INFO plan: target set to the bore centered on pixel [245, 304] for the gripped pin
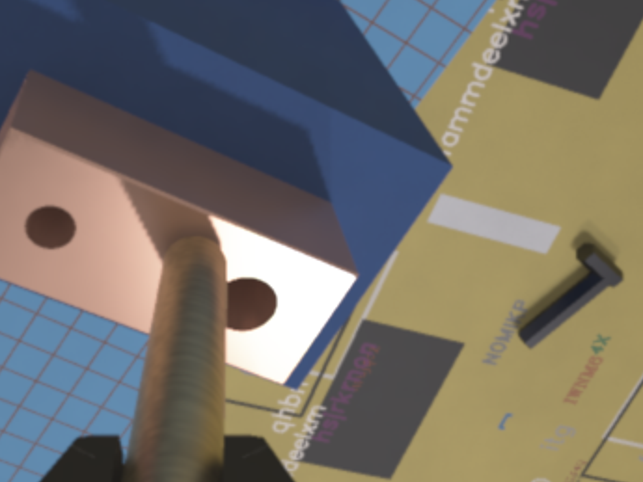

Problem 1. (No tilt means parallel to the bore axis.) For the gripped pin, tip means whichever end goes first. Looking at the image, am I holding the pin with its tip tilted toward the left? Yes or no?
No

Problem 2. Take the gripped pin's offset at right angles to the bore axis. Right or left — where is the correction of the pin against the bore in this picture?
Right

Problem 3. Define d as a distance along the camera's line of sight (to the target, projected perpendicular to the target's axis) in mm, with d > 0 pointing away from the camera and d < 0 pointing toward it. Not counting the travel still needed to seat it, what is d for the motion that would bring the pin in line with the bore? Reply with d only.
10

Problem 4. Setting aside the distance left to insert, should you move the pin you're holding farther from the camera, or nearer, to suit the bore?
Farther

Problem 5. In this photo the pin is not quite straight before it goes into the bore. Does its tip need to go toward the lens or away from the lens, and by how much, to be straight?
Toward the lens, 11°

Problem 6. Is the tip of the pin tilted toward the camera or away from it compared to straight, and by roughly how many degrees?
Away from the camera, 11°
